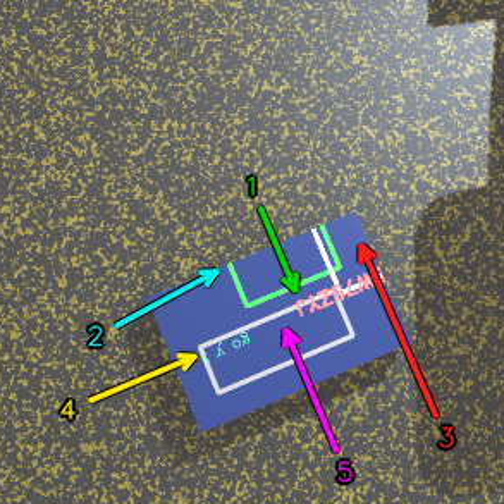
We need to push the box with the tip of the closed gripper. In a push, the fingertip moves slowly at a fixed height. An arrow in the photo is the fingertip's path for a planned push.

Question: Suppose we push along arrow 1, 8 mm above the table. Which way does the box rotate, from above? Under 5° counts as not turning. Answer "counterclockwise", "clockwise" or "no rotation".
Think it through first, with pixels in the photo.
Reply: The push goes from [260, 208] to [295, 289].
In the photo, it goes mostly down.
The center of mass is at [279, 320].
The push's line passes right of the center of mass.
Pushing down, right of the center of mass, turns it clockwise.
Answer: clockwise
